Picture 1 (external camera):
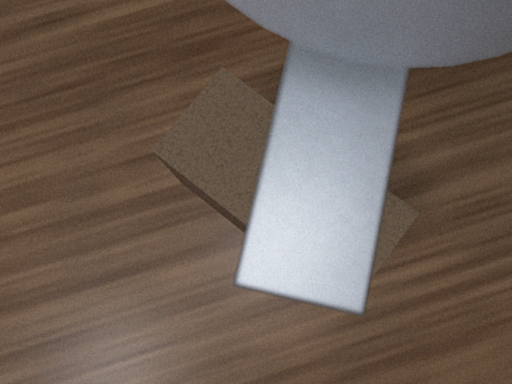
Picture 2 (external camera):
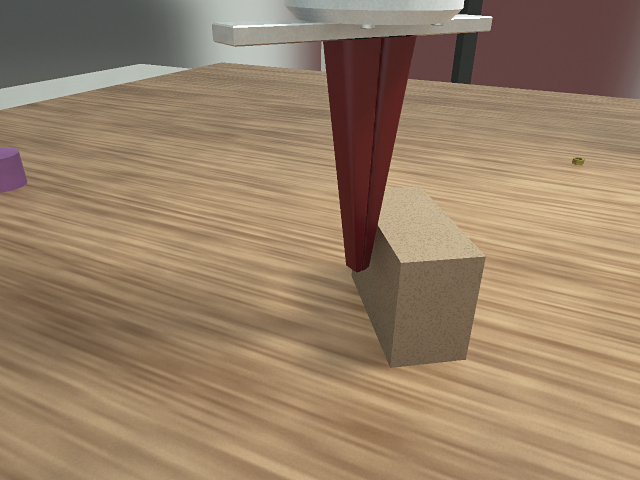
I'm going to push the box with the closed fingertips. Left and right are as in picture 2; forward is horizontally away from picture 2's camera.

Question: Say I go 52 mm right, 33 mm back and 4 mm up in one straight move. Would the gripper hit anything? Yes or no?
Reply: Yes
